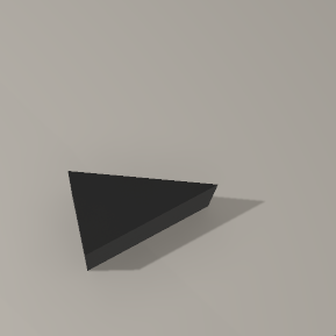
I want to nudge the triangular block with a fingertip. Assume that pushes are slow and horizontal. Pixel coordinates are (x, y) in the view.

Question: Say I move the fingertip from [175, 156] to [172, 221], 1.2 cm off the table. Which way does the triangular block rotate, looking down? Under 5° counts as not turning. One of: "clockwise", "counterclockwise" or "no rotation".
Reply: clockwise
